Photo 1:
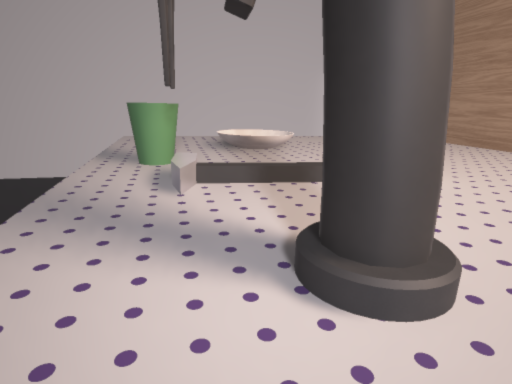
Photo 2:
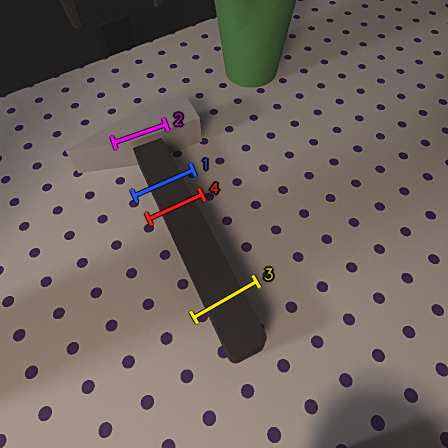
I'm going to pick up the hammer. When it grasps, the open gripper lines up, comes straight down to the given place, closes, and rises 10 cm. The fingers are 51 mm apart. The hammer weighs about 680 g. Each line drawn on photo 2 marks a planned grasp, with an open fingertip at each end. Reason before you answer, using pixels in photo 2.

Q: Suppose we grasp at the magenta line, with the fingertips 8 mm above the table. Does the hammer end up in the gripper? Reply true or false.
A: Open fingertips: (113, 142) and (165, 124)
Way in: a finger hits the hammer at (167, 107).
Answer: false
